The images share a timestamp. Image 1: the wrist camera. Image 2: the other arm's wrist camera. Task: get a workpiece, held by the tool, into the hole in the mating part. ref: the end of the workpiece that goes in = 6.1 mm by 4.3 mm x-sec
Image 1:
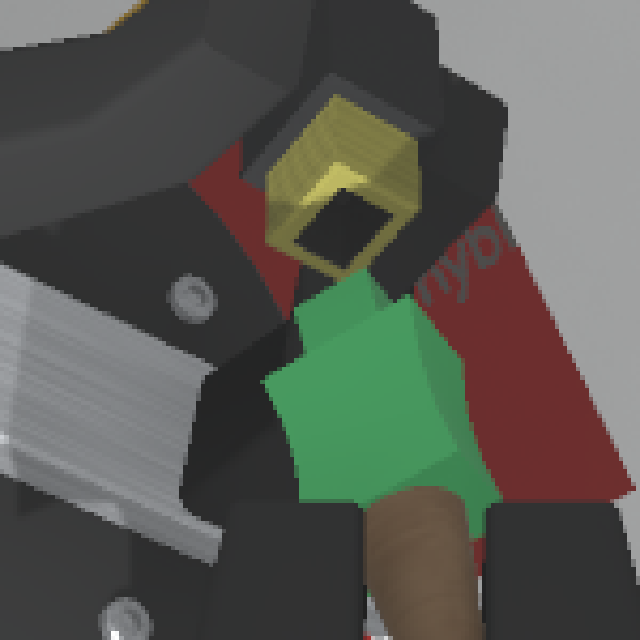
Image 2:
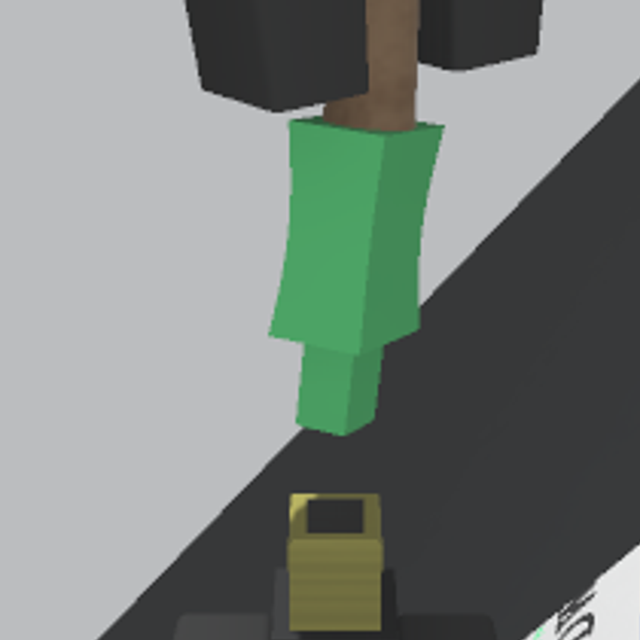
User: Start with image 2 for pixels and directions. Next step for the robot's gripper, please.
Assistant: Swing the workpiece's back end 6 degrees to the left and 8 degrees nearer to the camera, pivoting on its tip. Twist it 25 degrees anticlockwise, as seen from its back end. Then push it straight in.
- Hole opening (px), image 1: (342, 229)
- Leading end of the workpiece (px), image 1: (344, 305)
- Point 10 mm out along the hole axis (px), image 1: (344, 319)
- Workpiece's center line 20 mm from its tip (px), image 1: (397, 491)
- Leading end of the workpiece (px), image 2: (335, 423)
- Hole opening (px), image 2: (335, 515)
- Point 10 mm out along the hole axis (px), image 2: (335, 405)
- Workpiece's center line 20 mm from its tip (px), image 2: (363, 171)
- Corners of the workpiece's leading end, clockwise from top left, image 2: (295, 425), (326, 410), (374, 420), (344, 436)
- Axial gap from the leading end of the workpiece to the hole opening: 0.84 cm
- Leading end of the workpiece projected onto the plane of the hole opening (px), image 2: (335, 515)
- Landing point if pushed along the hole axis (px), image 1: (342, 229)
